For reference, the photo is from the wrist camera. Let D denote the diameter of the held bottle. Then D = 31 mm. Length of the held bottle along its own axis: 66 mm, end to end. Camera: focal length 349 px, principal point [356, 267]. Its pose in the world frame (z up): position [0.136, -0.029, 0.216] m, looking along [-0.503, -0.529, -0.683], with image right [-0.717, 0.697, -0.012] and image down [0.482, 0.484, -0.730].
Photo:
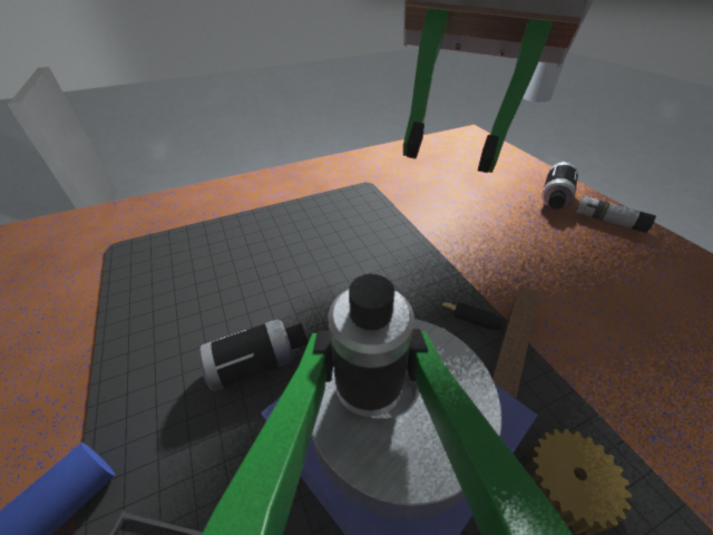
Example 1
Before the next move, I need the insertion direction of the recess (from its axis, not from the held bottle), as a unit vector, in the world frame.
[0.00, 0.00, -1.00]

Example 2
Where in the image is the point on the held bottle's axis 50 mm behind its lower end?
[370, 320]

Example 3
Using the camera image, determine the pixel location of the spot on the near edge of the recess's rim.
[379, 417]

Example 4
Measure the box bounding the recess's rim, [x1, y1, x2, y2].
[345, 351, 416, 417]

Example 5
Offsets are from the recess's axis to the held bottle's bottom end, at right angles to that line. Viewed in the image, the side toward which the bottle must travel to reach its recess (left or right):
Right

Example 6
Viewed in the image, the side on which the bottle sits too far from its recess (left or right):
Left

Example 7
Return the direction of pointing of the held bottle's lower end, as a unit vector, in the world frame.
[-0.02, -0.02, -1.00]

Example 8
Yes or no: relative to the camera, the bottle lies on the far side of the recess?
No

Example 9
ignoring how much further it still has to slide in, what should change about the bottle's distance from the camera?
make it farther

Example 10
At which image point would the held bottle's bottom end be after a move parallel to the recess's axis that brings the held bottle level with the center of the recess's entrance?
[368, 389]

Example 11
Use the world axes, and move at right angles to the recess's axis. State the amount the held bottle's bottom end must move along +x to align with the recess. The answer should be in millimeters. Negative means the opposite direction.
-6.7

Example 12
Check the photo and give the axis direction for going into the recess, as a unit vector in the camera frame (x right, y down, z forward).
[0.01, 0.73, 0.68]

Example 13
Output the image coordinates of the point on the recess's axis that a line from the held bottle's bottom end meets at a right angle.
[381, 377]

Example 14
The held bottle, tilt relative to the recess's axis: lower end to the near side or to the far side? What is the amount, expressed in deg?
Far side, 2°

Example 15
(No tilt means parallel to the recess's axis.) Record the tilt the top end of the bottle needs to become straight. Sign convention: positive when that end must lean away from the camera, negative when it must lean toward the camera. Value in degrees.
2°

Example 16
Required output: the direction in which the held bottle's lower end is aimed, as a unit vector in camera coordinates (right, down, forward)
[0.01, 0.71, 0.70]

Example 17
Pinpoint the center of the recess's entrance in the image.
[381, 382]

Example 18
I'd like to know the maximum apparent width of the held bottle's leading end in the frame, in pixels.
58 px

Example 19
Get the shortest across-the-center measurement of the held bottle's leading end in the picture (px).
54 px
